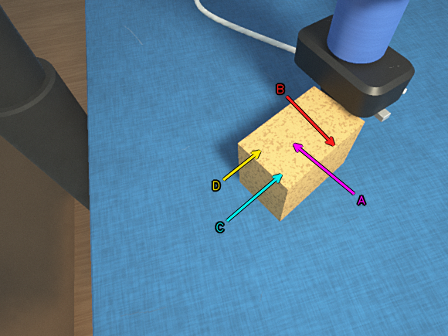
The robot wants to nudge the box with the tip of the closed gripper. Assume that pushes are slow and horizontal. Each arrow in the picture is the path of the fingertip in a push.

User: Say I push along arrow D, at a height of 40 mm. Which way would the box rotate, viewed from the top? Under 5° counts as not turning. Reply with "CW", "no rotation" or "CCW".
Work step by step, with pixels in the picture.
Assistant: The push goes from (224, 179) to (259, 151).
In the picture, it goes mostly right.
The center of mass is at (296, 154). Projected to the push's height, it's at (298, 148).
The push's line passes above the center of mass.
Pushing right, above the center of mass, turns it clockwise.
Answer: CW
